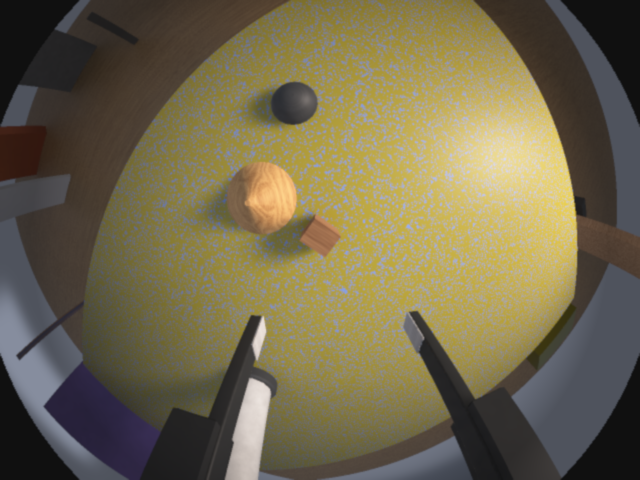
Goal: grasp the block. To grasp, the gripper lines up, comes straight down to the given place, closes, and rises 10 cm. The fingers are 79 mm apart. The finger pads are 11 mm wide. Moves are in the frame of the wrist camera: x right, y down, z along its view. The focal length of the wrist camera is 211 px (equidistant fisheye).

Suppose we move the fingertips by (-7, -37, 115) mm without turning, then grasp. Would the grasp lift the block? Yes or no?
No

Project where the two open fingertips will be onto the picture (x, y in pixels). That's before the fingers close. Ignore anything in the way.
(285, 249) and (359, 248)

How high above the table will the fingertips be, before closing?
17 mm

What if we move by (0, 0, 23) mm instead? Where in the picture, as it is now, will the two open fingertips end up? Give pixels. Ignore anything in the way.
(274, 310) and (392, 307)

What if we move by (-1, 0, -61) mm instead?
(215, 392) and (463, 378)

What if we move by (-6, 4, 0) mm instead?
(254, 329) and (393, 327)

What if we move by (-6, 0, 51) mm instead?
(274, 298) and (374, 297)
